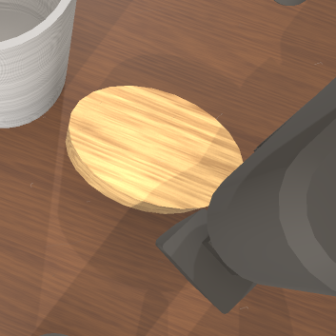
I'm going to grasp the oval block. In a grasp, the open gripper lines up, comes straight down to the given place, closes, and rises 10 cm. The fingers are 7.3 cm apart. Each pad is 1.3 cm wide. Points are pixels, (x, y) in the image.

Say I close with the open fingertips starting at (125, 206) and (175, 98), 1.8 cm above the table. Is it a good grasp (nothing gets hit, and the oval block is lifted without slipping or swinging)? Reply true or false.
true
